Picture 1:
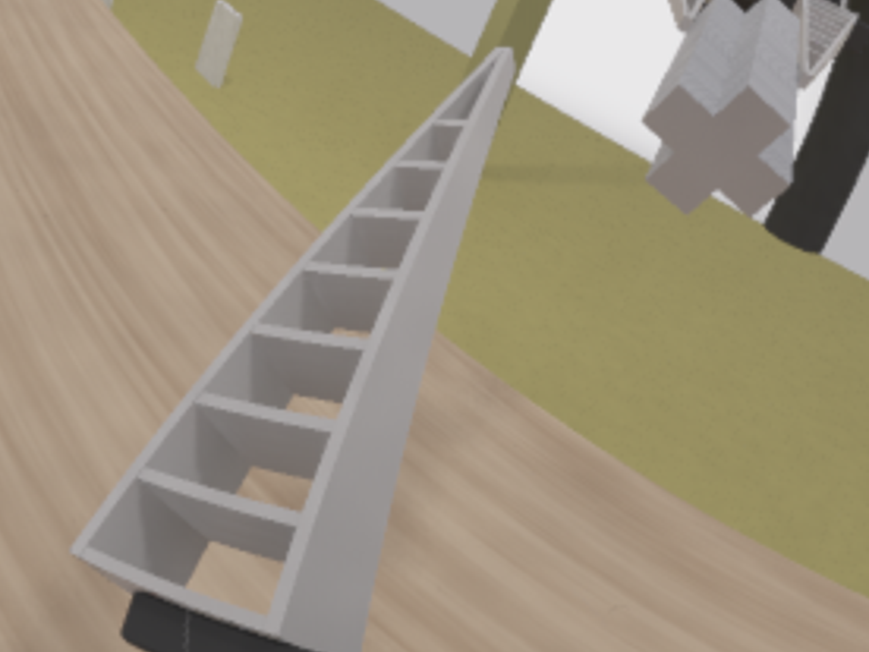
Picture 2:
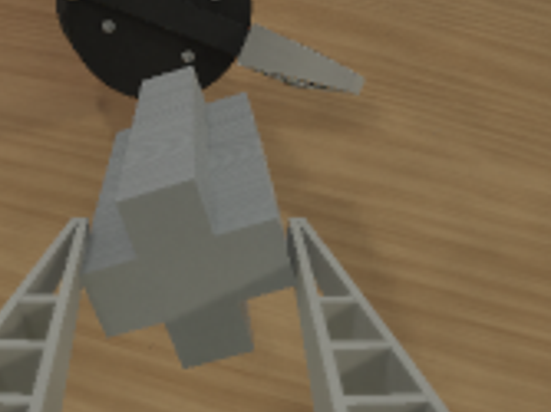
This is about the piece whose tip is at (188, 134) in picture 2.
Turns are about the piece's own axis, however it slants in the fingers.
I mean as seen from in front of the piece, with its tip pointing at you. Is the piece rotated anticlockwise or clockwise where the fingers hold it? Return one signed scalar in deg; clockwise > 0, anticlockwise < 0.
18
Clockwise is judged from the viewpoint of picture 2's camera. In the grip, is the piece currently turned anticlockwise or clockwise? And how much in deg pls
anticlockwise, 18°
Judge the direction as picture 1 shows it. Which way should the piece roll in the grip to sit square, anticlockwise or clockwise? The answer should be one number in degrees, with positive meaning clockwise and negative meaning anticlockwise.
-18
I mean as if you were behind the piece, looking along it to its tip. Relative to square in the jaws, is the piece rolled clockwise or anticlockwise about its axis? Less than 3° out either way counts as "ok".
anticlockwise
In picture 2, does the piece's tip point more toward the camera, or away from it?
away
